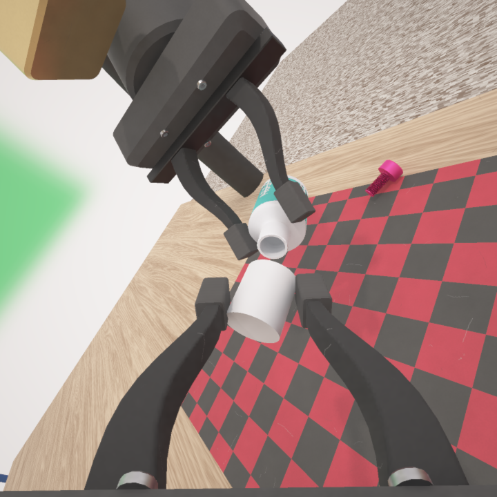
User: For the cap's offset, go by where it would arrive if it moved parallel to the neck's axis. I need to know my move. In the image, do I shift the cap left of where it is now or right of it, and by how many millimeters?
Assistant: Left of it, 2.8 mm

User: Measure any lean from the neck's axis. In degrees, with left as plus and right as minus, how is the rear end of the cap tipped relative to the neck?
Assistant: +9°

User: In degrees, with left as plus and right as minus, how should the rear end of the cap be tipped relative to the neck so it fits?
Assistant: -9°

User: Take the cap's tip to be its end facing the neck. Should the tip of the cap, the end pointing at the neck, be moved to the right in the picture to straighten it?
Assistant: No

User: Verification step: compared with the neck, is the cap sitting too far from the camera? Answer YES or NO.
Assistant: NO

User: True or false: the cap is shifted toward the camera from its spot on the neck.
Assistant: True

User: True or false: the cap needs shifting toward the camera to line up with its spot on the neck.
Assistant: False

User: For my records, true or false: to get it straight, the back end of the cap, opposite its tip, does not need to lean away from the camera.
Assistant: True
